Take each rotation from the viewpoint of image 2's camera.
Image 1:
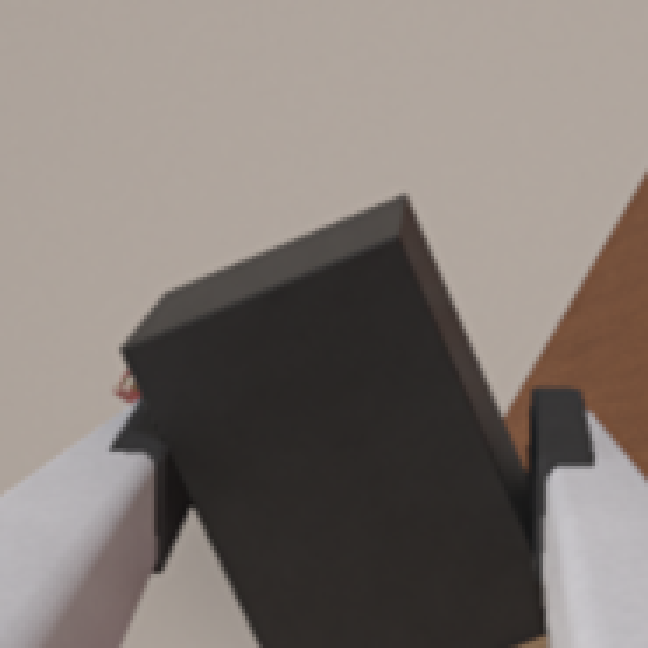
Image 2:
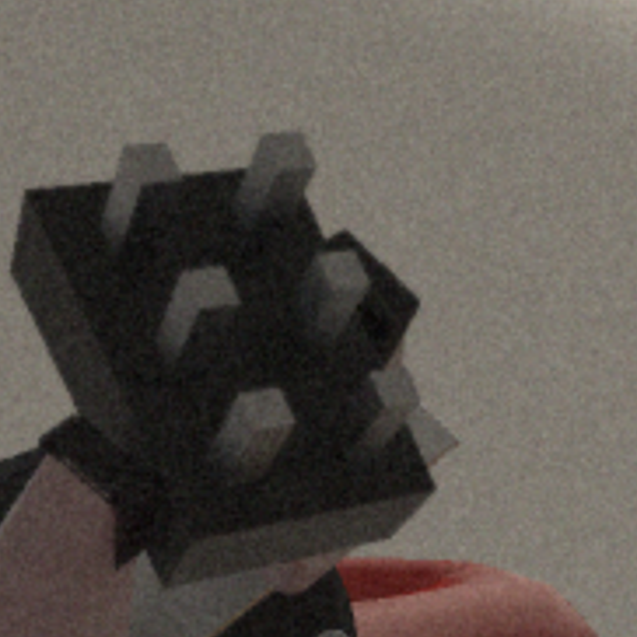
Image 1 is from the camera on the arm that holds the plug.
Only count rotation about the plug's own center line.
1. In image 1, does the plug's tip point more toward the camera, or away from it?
away
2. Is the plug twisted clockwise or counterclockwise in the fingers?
clockwise
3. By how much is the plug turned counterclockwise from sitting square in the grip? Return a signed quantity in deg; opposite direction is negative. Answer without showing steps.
-25
